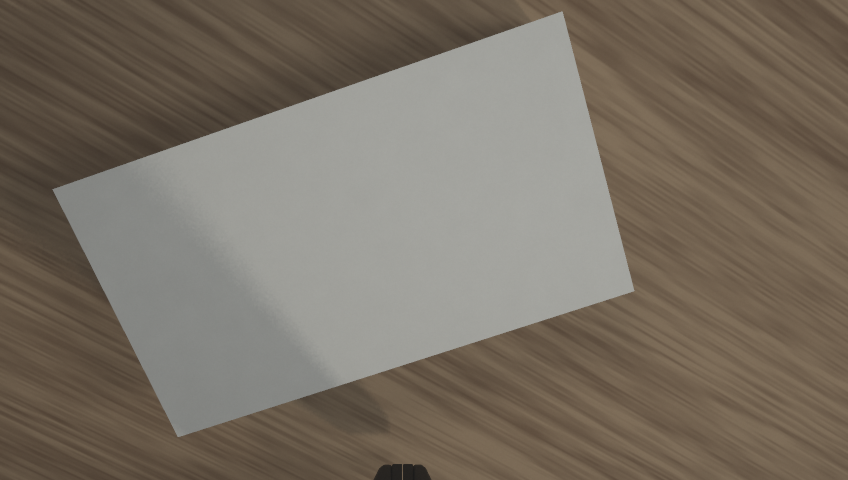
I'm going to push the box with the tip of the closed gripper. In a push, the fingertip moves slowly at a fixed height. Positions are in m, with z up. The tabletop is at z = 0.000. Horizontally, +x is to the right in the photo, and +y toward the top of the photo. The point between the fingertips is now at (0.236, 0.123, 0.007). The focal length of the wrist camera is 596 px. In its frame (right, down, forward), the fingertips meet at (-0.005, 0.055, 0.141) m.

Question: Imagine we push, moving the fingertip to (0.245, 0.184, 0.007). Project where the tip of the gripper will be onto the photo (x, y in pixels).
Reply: (441, 217)

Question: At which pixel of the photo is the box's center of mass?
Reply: (359, 227)

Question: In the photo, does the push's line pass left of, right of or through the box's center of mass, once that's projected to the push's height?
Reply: Right of it

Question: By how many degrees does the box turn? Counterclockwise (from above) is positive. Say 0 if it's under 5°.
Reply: 22

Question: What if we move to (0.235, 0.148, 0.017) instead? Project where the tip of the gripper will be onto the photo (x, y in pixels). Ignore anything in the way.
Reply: (394, 396)
